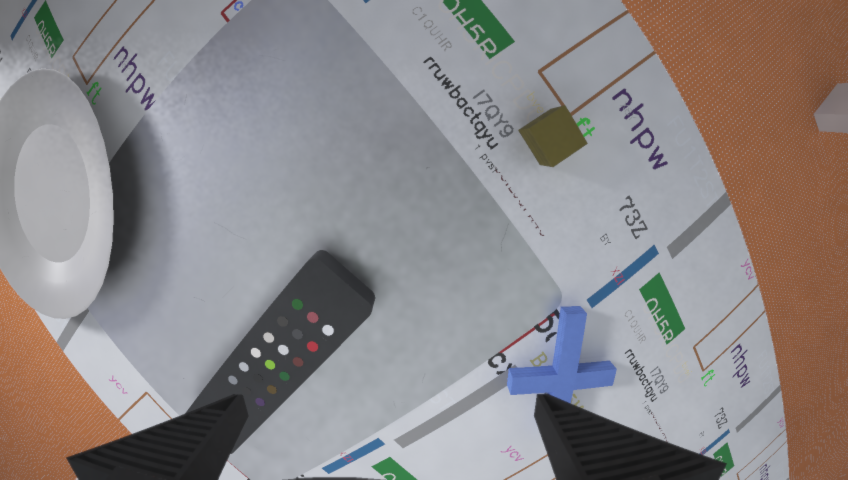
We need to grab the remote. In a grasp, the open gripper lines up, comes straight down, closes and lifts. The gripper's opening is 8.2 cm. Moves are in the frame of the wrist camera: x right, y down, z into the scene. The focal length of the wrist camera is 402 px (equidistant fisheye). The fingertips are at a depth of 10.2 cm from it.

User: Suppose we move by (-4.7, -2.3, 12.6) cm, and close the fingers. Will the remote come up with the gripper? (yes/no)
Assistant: no

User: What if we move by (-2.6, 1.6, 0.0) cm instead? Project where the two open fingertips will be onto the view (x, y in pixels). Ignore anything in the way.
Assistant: (180, 439) and (439, 458)

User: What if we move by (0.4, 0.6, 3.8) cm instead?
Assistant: (296, 384) and (517, 381)

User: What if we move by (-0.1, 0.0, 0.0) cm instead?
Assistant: (241, 404) and (530, 405)

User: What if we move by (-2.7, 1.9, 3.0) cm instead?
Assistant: (219, 412) and (434, 422)

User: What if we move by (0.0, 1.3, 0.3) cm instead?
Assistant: (254, 439) and (529, 440)
